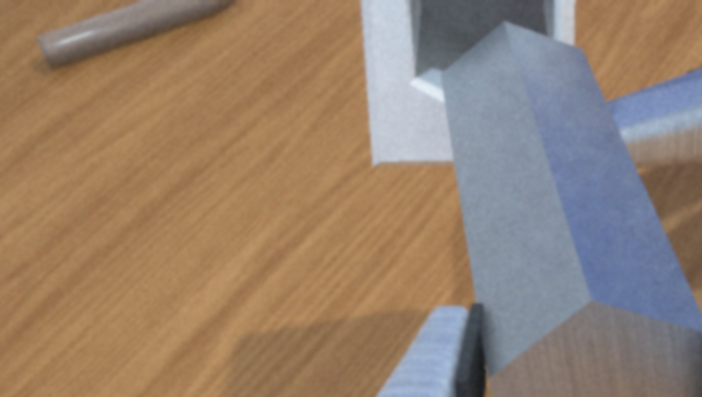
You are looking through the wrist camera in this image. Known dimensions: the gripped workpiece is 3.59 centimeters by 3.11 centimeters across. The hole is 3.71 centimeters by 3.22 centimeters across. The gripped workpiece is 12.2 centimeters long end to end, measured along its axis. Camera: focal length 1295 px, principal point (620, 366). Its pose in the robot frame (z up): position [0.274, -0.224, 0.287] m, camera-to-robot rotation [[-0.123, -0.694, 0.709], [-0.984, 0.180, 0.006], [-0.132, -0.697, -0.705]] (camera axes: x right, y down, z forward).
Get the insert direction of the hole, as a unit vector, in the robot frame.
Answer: [0.98, 0.00, -0.19]
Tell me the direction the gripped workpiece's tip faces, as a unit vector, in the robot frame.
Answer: [0.98, 0.08, -0.20]
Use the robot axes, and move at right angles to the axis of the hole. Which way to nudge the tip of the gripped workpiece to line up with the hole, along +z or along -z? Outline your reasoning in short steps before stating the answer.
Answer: Move right ≈ -7.0 mm, along [-0.03, -0.99, -0.15]
Move to the far side ≈ -7.7 mm, along [-0.19, 0.16, -0.97]
z: -7.0 × -0.15 + -7.7 × -0.97 = 8.5 mm
Answer: +z
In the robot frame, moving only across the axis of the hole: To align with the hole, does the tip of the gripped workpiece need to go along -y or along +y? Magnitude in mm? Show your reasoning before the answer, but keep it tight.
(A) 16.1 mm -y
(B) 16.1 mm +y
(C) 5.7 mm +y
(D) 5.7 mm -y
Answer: Move right ≈ -7.0 mm, along [-0.03, -0.99, -0.15]
Move to the far side ≈ -7.7 mm, along [-0.19, 0.16, -0.97]
y: -7.0 × -0.99 + -7.7 × 0.16 = 5.7 mm
Answer: C
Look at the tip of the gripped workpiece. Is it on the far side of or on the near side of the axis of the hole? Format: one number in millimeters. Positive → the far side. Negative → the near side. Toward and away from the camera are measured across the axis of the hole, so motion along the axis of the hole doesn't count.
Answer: 7.7
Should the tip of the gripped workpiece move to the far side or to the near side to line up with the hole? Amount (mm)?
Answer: 7.7 mm to the near side
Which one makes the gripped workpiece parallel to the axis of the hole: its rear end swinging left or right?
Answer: left
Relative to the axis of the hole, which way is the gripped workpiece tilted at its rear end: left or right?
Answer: right
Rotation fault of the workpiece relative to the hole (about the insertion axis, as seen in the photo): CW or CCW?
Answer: CCW
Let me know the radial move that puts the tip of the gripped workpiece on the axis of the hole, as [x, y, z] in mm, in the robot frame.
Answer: [1.7, 5.7, 8.5]
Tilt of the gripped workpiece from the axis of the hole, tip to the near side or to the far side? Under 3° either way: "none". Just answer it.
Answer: none
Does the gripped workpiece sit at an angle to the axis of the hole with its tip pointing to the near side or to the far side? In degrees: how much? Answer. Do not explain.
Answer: 1° to the far side
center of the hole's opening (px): (483, 42)
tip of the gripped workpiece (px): (518, 100)
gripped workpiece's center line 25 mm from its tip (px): (531, 144)
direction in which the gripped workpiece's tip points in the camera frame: [-0.17, -0.53, 0.83]
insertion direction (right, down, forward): [-0.09, -0.55, 0.83]
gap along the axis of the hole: 16.4 mm
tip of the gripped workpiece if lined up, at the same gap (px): (484, 67)
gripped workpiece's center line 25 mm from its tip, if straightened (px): (521, 146)
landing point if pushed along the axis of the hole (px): (516, 74)
